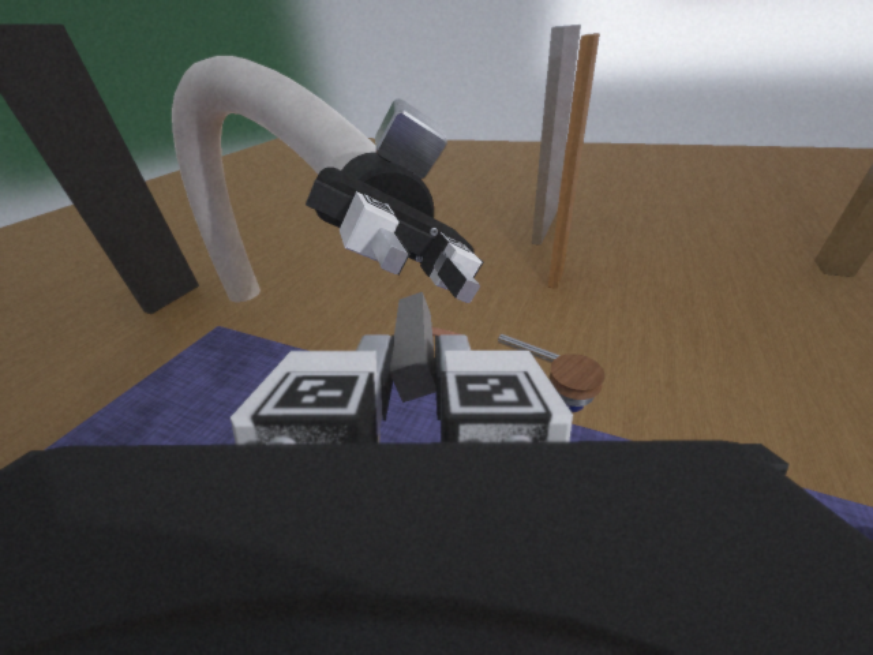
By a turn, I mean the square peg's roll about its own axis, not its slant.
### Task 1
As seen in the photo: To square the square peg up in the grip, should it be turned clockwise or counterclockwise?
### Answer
clockwise
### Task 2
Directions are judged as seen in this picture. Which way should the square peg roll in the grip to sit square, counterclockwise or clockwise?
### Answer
clockwise
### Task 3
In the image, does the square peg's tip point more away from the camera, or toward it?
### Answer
away
